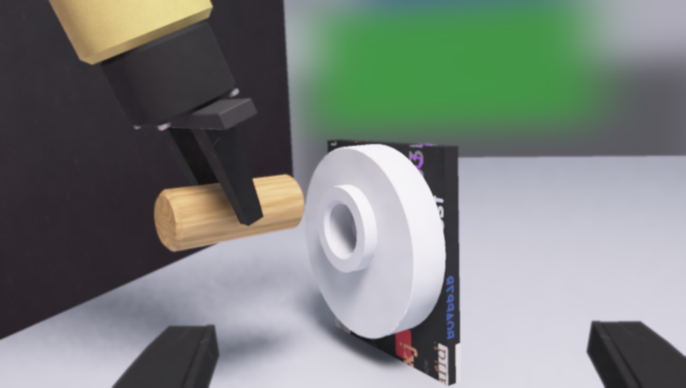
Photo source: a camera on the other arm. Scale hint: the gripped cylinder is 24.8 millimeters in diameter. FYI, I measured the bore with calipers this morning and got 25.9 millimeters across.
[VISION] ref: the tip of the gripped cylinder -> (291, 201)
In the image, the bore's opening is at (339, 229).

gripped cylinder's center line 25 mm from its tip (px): (243, 208)
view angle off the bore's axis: 58 deg
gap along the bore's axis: 28.8 mm
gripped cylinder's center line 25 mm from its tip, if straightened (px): (240, 208)
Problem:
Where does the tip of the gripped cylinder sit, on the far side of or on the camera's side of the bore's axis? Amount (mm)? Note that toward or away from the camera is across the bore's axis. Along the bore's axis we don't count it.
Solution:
8.7 mm to the camera's side
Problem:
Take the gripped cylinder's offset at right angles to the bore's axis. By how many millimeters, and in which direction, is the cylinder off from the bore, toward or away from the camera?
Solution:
8.7 mm toward the camera
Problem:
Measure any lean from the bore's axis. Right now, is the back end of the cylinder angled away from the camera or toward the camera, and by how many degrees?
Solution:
Toward the camera, 6 degrees
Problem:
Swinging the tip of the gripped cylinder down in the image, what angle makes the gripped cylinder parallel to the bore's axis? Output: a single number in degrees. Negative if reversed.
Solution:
1
